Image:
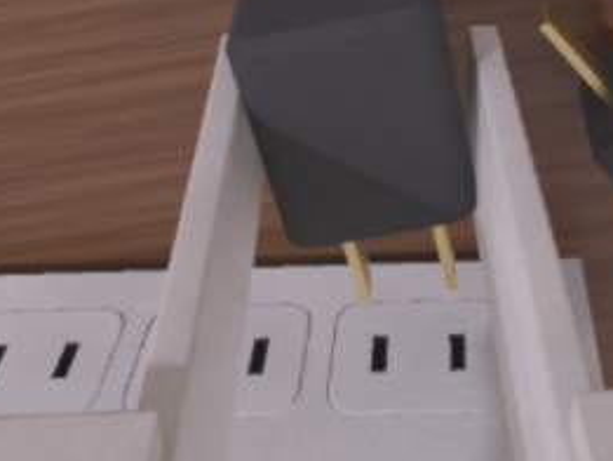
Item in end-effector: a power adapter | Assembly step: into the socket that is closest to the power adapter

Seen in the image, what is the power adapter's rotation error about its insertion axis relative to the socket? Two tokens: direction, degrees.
anticlockwise 5

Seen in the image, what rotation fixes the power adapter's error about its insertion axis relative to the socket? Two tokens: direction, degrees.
clockwise 5

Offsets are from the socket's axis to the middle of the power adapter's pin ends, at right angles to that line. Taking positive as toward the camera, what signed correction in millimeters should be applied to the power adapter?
-4.5 mm

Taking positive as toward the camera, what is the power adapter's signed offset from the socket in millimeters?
+4.5 mm

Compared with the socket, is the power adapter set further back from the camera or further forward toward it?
Further forward

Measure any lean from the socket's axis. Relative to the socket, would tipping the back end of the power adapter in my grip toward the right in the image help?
Yes
